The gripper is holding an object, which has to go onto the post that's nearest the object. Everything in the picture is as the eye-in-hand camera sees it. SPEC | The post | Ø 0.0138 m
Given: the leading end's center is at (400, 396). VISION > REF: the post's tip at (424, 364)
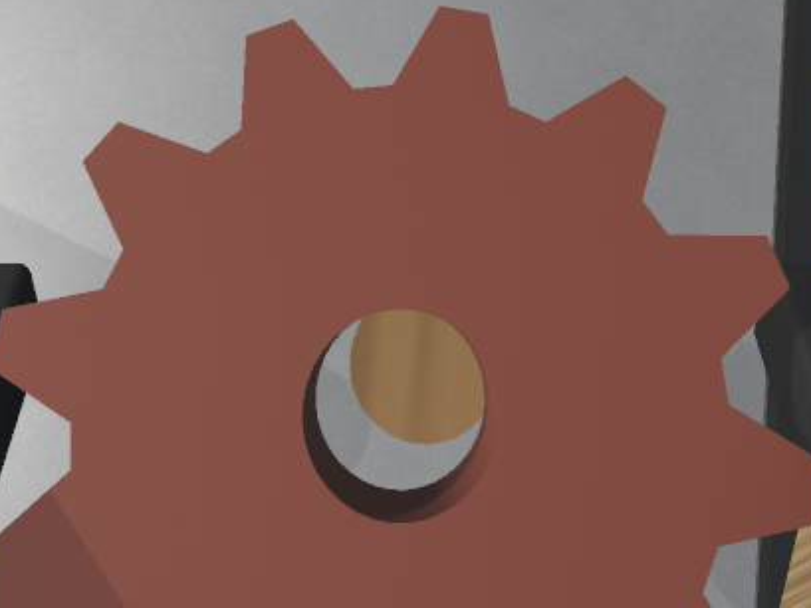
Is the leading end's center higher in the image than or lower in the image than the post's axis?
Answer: lower

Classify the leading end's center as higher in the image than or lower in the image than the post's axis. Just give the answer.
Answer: lower

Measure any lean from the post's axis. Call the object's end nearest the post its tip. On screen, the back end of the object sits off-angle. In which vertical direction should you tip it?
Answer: Down

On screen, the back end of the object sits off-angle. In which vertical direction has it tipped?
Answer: Up

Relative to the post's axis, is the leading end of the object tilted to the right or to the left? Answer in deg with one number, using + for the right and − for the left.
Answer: -3

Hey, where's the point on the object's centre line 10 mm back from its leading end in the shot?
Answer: (400, 407)

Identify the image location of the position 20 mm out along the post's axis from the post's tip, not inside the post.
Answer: (417, 428)

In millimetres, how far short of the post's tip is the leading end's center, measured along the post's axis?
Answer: Can't tell exactly when looking along the axis: about 0 to 9 mm. A look from the side would help.

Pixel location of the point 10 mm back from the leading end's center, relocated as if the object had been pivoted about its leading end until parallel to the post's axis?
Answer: (394, 430)

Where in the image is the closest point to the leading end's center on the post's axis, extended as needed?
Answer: (422, 384)

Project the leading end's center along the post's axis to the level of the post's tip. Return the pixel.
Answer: (403, 375)

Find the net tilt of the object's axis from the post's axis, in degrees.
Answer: 10
